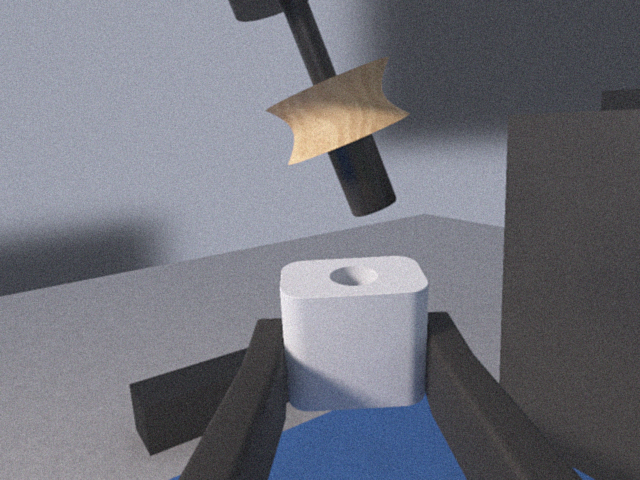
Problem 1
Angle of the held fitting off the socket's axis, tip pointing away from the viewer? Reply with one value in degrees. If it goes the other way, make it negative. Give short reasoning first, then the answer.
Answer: If it were straight, the held fitting would be seen about 74° from end-on
It's seen about 79° from end-on
Its back end leans 79 - 74 = 5° away from the viewer, so its tip points toward the viewer
Answer: -5
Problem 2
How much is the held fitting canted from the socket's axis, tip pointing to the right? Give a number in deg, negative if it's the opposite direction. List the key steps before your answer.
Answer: Tip at x=375, y=207
50 mm back along its center line: x=303, y=25
If it were straight, that would be at x=374, y=5
The difference has a component of 72.3 px to the left
At about 4.1 px/mm, that's 72.3 / 4.1 = 17.6 mm
Its back end leans asin(17.6 / 50) = 21° that way, so its tip points to the right
Answer: +21
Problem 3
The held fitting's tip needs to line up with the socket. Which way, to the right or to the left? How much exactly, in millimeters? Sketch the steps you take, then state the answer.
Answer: Tip at x=375, y=207, socket at x=353, y=275
Gap along the axis ≈ 20.6 mm
Pushed straight in, it lands at x=375, y=277
Its miss has a component of 21.9 px to the right
Scale that way ≈ 3.5 px/mm
Offset = 21.9 / 3.5 = 6.3 mm
Answer: left, 6.3 mm
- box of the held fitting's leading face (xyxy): [354, 198, 396, 217]
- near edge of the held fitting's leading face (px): x=375, y=212
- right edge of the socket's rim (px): x=378, y=275
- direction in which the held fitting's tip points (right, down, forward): [0.38, 0.90, 0.21]
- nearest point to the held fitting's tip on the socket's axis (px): x=352, y=207
